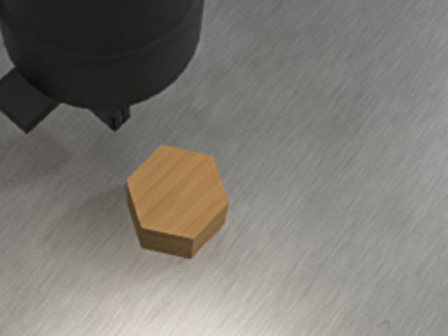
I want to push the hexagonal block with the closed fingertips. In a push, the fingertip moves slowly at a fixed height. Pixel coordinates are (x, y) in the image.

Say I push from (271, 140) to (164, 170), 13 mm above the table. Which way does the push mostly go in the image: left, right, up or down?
left

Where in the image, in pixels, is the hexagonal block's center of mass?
(176, 202)

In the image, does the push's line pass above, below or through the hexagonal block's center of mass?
Above it

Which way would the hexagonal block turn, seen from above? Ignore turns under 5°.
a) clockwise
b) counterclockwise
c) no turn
b
